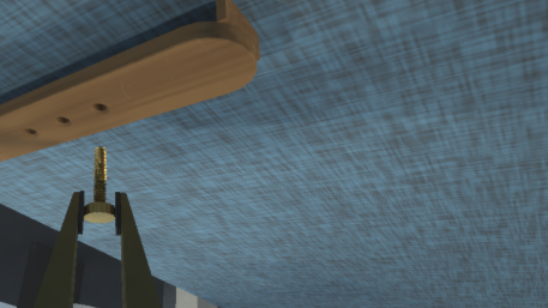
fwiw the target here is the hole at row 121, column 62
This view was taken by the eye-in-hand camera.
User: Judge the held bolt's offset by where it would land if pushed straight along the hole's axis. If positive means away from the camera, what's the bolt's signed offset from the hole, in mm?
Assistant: +14 mm
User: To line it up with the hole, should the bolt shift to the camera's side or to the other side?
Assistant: the camera's side
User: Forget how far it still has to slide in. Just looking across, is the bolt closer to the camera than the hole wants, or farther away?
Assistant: farther away
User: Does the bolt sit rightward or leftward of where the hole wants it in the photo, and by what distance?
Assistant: Rightward, 17 mm
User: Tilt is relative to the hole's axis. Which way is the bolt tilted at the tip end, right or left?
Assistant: Left
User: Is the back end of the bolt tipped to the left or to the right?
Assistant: right
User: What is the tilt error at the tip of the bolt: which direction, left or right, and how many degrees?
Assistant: Left, 7°
